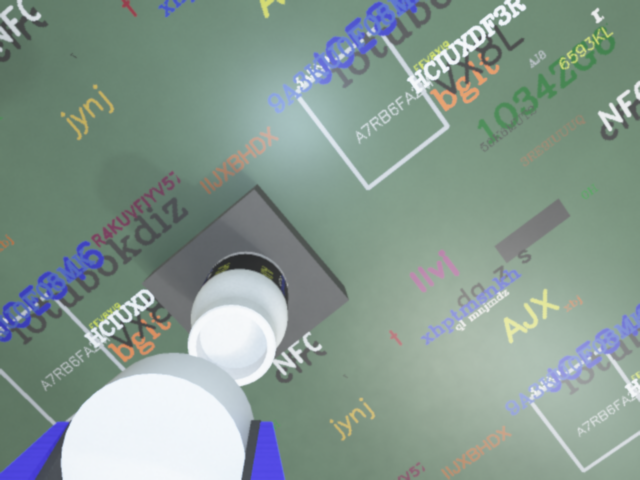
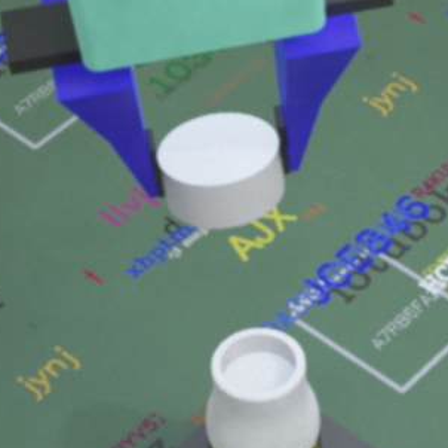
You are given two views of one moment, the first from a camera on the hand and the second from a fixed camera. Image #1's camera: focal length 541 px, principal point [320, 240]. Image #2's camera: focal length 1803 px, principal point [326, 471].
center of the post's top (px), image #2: [258, 363]
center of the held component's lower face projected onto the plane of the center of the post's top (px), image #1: [217, 320]
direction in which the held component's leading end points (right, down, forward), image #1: [0.00, -0.05, 1.00]
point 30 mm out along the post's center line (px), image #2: [253, 300]
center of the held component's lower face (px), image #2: [225, 192]
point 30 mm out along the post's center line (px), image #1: [220, 389]
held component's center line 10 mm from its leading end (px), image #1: [161, 451]

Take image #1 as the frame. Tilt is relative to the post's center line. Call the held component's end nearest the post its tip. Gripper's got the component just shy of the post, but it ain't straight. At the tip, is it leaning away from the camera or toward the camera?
Away

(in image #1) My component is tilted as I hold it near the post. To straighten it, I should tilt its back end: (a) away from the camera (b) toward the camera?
a

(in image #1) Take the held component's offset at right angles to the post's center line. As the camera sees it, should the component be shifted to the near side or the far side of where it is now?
the far side

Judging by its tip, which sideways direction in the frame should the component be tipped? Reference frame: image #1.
Left

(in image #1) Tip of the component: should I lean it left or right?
Left.
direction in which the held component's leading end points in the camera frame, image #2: [0.10, 0.70, 0.71]
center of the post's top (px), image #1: [231, 347]
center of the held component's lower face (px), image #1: [175, 431]
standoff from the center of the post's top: 67.2 mm
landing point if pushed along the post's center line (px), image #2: [239, 342]
